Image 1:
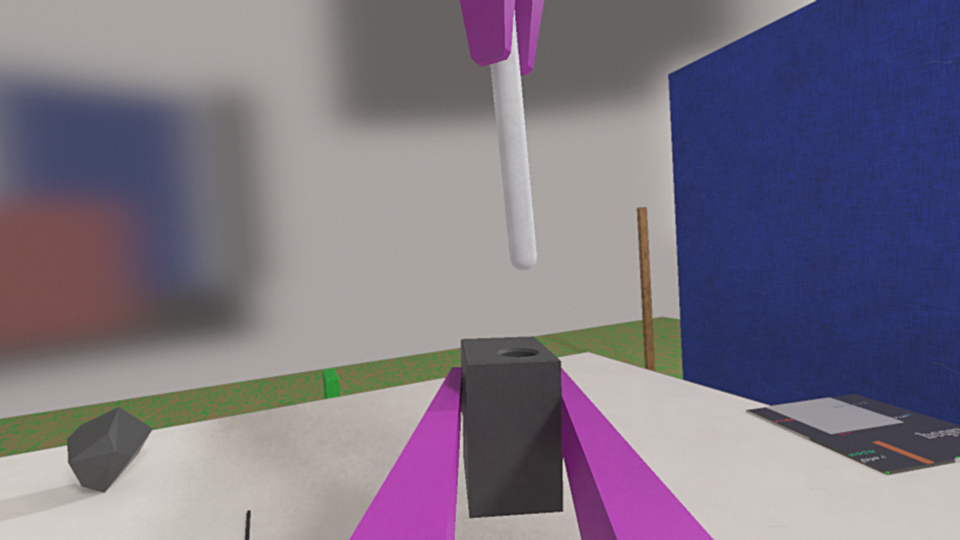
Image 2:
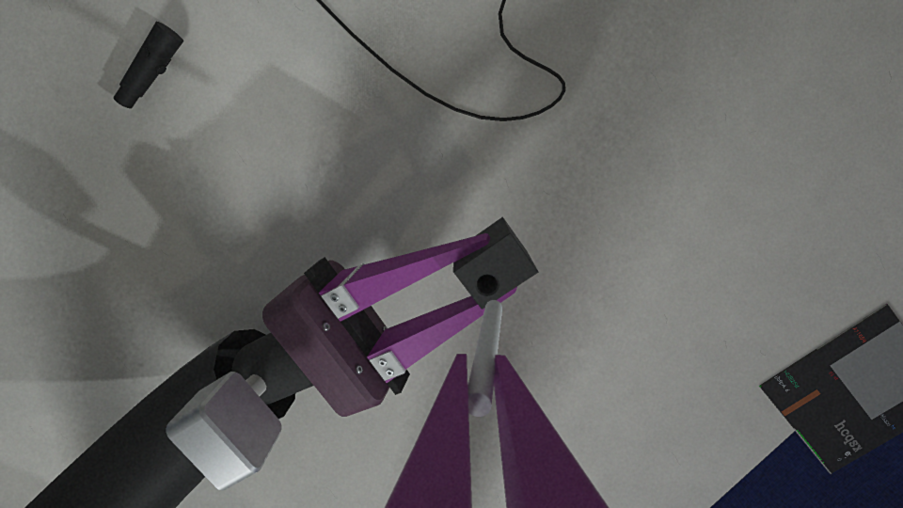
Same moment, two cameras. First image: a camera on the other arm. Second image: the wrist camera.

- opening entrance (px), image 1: x=518, y=352
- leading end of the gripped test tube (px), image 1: x=524, y=270
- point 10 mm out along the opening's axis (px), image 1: x=517, y=319
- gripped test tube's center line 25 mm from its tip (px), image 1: x=516, y=185
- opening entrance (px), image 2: x=487, y=284
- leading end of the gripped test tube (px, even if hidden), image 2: x=494, y=305
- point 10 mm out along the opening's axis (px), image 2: x=488, y=291
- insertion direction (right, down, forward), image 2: [0.02, -0.27, 0.96]
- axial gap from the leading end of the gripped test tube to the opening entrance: 24.6 mm
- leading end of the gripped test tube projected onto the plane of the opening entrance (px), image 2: x=490, y=287
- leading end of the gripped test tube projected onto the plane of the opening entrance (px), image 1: x=525, y=351

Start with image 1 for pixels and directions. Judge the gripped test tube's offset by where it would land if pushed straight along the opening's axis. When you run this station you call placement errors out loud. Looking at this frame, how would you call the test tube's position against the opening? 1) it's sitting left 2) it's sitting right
2

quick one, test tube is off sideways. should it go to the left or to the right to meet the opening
to the left

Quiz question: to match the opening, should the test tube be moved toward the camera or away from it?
Toward it

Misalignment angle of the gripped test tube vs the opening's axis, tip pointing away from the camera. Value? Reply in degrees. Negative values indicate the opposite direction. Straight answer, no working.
6

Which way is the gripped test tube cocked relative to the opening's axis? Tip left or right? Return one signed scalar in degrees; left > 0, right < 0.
-4

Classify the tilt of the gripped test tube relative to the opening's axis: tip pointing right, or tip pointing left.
right

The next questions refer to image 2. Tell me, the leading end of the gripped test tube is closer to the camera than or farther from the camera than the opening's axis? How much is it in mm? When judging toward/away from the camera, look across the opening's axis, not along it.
1.9 mm farther

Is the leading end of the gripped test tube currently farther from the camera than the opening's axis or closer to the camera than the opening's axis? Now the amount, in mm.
1.9 mm farther
